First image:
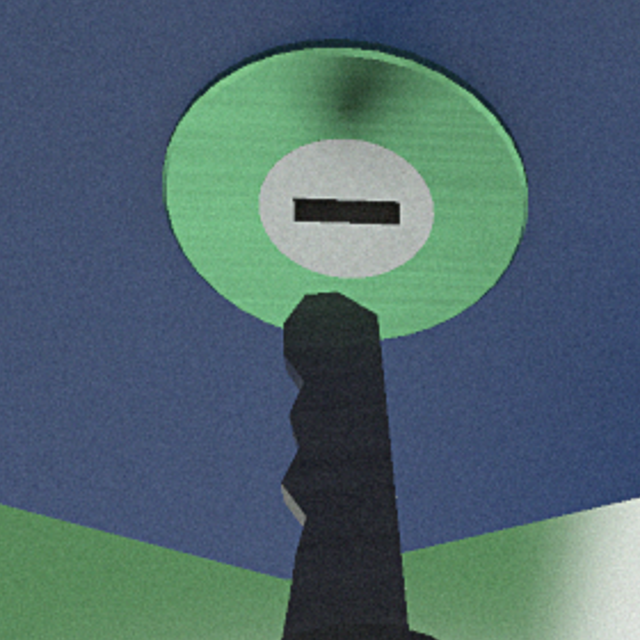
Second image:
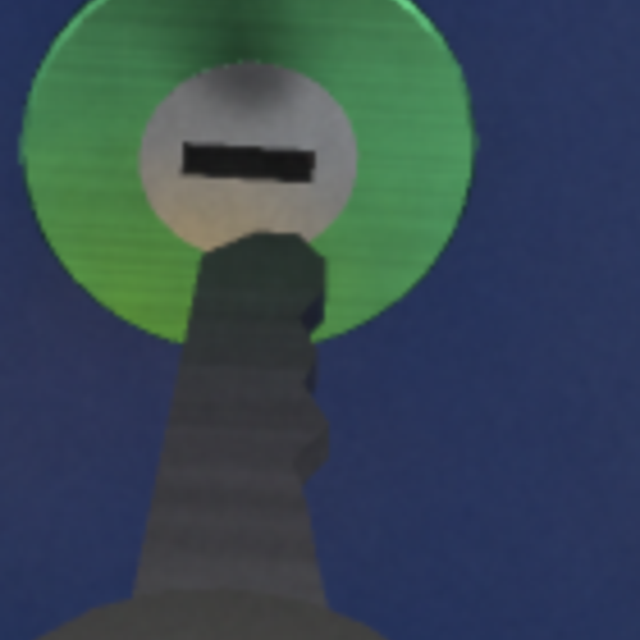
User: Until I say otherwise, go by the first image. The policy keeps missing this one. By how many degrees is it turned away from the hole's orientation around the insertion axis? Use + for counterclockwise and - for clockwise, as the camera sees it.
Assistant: 4.4°
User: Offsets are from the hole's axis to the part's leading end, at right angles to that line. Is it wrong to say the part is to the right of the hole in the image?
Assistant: Yes
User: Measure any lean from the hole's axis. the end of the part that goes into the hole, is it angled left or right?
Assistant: left
